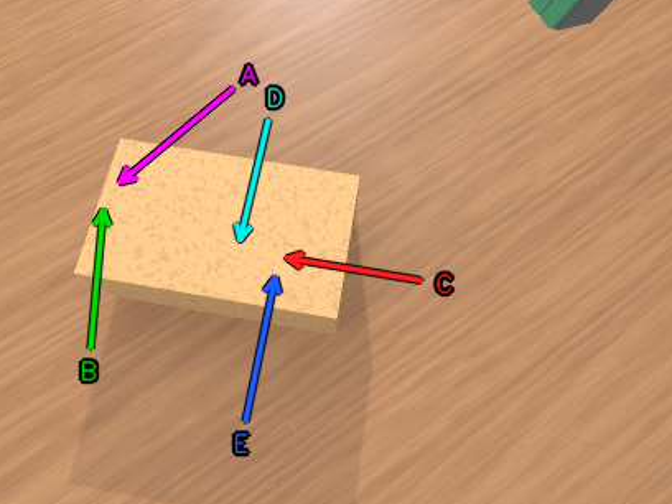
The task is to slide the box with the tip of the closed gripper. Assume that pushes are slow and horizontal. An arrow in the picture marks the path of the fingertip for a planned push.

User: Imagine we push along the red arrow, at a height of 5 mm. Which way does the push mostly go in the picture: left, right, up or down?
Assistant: left

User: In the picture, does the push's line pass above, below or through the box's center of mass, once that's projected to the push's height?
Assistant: Through it

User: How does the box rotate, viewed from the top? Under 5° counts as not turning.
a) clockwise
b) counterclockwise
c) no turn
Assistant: c
